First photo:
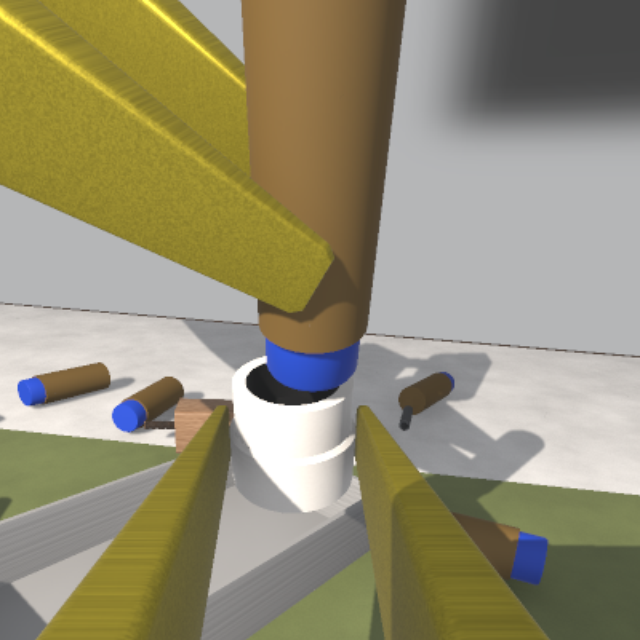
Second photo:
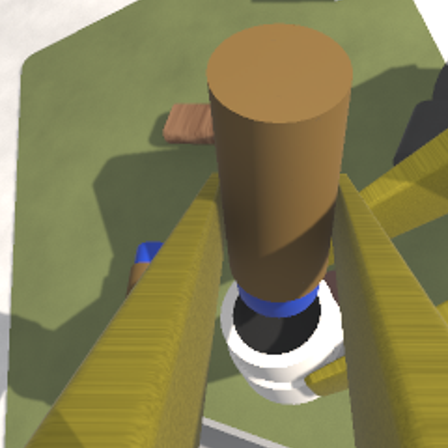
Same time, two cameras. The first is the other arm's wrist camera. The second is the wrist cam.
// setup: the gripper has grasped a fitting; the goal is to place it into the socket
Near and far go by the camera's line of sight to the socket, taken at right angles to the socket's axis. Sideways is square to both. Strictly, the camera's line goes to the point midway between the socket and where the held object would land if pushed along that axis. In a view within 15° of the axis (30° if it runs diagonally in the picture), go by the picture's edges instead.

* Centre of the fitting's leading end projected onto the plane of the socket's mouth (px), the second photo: (282, 291)
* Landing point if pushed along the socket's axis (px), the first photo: (311, 387)
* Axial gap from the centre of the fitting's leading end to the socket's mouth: 6.4 mm
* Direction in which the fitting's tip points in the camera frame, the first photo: [0.00, 0.71, 0.71]
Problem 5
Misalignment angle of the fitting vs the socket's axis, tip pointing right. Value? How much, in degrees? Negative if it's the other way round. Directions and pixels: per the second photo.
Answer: -10
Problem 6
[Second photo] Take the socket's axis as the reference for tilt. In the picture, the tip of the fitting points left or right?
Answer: left
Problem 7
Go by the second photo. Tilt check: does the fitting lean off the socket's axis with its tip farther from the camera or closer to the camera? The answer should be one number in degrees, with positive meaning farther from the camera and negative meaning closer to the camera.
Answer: 0
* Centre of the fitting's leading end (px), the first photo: (311, 363)
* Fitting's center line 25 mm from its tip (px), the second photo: (278, 226)
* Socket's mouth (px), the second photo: (276, 311)
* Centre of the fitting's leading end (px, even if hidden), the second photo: (278, 281)
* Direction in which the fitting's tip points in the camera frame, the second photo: [0.00, 0.59, 0.81]
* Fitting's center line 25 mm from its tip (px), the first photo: (314, 264)
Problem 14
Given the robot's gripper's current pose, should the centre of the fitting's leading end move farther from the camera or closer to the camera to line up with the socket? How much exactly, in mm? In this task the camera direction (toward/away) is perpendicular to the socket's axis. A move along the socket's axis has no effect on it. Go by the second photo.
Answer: 4.5 mm closer
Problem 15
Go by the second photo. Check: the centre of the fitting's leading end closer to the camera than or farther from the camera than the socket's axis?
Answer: Farther
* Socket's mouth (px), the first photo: (292, 380)
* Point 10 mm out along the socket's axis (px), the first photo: (292, 343)
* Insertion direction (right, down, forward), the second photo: [0.16, 0.53, 0.83]
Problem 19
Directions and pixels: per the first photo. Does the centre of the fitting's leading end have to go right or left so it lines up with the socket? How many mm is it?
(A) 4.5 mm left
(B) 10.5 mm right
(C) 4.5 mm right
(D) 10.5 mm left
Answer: A
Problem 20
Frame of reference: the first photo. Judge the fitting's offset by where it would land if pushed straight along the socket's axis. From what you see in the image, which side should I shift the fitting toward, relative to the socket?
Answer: The left
